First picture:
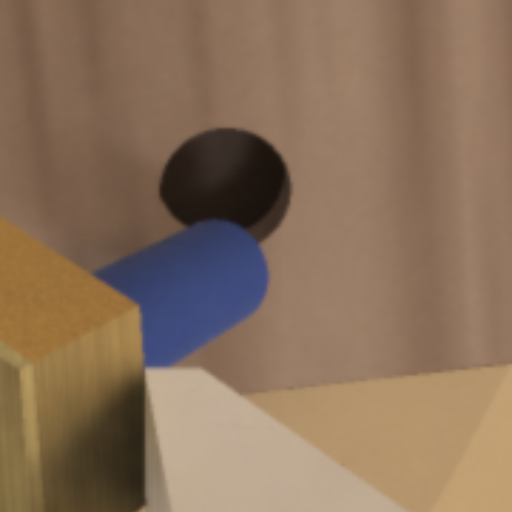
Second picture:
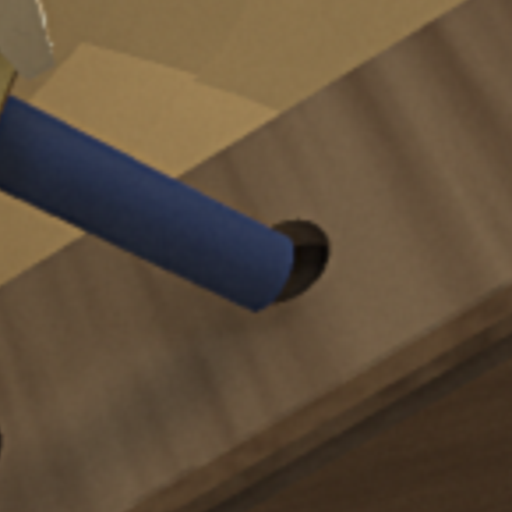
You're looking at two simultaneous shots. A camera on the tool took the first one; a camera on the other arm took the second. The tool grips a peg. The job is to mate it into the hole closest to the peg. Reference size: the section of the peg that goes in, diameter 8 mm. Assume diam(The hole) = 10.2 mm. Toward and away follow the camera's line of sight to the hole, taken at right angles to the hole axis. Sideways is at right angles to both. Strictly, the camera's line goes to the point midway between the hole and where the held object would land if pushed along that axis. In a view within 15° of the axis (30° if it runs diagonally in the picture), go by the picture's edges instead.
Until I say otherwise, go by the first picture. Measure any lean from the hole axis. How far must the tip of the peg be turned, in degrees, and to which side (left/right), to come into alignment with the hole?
24 degrees, left
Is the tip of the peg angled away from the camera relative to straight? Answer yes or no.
yes
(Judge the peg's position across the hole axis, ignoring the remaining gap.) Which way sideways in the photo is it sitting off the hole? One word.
left
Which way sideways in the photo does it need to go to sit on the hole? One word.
right
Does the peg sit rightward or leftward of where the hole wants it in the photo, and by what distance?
Leftward, 2 mm
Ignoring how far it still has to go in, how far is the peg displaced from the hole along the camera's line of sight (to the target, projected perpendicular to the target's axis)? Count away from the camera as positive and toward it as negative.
+4 mm
